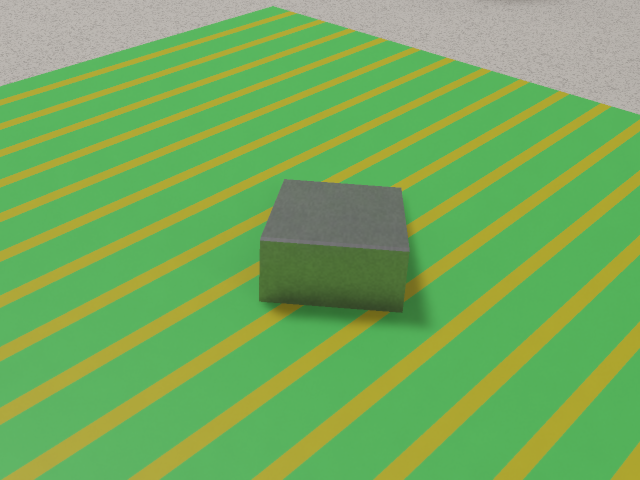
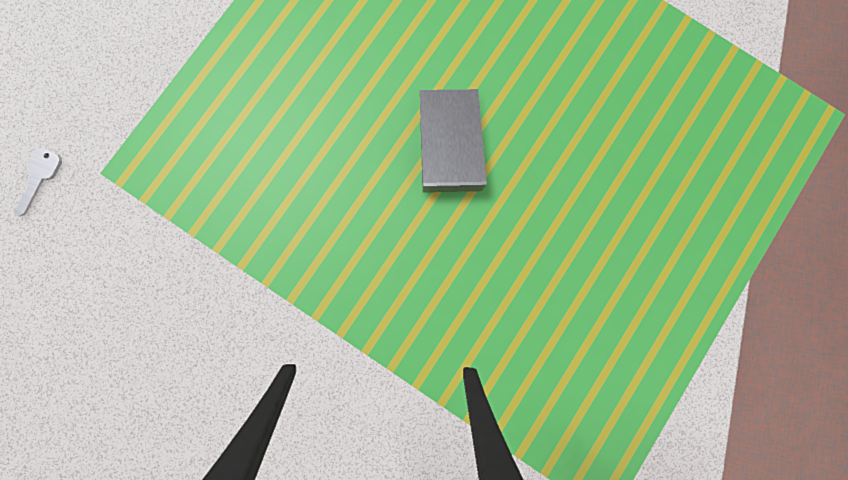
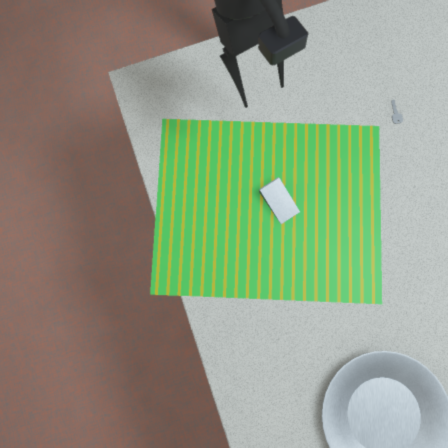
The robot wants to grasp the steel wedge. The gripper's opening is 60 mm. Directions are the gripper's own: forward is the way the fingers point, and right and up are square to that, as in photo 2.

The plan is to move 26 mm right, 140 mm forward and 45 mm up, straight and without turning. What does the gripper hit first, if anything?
Nothing

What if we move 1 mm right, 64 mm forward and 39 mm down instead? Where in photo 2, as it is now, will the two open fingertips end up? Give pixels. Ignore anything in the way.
(332, 361) and (449, 363)

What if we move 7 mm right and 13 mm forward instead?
(323, 349) and (478, 352)

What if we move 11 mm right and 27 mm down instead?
(328, 431) and (486, 433)

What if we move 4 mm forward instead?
(299, 361) and (461, 364)

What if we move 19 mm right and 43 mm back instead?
(329, 459) and (545, 462)

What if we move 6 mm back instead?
(292, 378) and (464, 381)

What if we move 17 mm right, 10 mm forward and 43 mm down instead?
(349, 446) and (495, 448)

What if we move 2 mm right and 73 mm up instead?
(290, 167) and (482, 172)
